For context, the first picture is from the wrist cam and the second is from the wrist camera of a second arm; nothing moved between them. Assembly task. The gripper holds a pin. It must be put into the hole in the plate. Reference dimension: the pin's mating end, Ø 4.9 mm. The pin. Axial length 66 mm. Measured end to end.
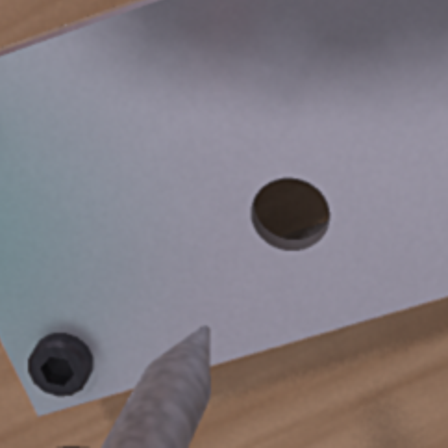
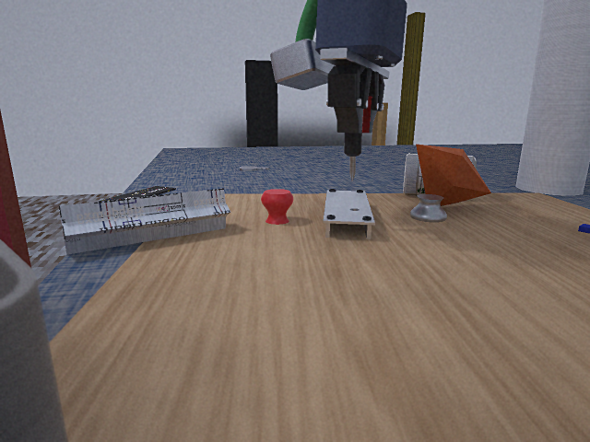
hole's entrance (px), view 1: (290, 214)
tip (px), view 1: (205, 329)
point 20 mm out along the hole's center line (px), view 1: (263, 332)
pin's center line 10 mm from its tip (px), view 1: (163, 412)
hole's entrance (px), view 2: (354, 209)
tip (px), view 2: (352, 181)
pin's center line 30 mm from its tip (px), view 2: (352, 142)
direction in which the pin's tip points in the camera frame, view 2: [0.04, 0.93, 0.36]
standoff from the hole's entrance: 0.0230 m
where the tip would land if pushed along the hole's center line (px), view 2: (350, 210)
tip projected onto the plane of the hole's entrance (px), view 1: (249, 194)

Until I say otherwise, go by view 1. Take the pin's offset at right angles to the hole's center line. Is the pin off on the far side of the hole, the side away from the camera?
No

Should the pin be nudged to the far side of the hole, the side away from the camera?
Yes

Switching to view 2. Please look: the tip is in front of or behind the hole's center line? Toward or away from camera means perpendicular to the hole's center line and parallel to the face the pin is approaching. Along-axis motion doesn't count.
in front

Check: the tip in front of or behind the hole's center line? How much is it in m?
in front, 0.0031 m
